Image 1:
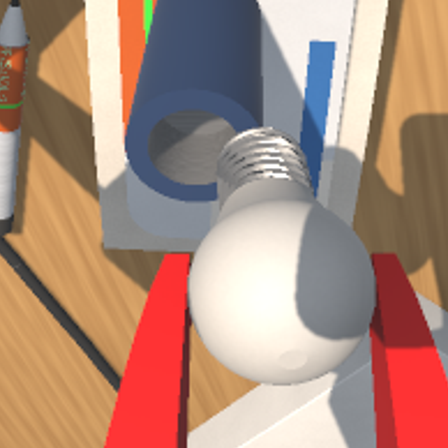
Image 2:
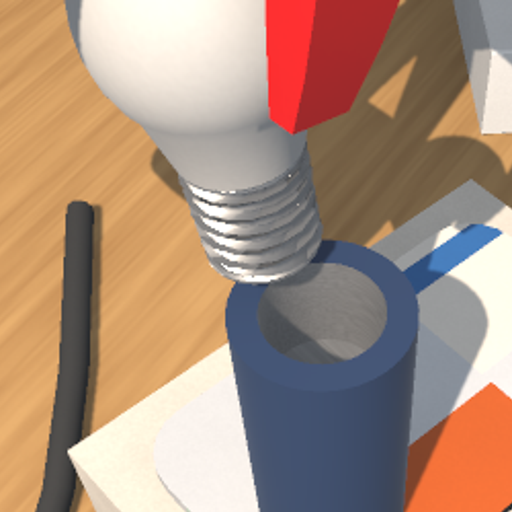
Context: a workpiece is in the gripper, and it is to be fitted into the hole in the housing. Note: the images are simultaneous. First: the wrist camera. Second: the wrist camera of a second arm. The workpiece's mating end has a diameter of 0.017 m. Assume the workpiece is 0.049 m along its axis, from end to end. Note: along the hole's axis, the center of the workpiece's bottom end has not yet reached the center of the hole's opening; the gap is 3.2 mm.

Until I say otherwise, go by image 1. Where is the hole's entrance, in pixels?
[193, 148]

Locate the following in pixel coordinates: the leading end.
[260, 163]

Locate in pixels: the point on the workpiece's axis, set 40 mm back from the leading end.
[285, 313]

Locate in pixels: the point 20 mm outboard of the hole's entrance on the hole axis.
[187, 218]

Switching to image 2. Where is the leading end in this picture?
[264, 241]

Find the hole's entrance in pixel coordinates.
[322, 311]

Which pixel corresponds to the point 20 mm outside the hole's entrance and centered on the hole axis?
[316, 200]

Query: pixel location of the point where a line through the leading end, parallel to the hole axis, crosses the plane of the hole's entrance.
[266, 258]

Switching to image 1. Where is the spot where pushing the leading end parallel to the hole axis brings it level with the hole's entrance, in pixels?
[260, 153]

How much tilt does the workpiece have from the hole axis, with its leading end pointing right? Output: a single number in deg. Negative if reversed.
-5

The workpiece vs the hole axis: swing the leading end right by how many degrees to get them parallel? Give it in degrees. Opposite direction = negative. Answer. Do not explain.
+5

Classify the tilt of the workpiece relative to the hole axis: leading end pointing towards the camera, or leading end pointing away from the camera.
away

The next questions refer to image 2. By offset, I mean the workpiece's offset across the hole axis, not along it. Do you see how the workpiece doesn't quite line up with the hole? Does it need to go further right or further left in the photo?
It needs to go further right.
